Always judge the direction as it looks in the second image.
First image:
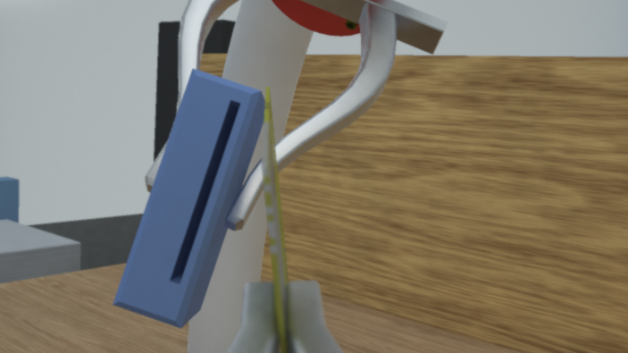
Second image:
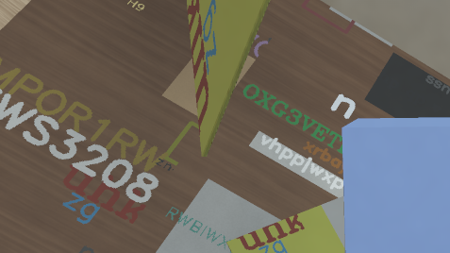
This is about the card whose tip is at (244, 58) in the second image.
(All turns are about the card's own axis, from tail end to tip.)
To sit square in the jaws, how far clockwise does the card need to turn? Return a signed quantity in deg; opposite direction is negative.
-3.5
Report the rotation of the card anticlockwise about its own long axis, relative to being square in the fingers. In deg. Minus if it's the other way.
-3.5
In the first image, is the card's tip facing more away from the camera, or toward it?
away
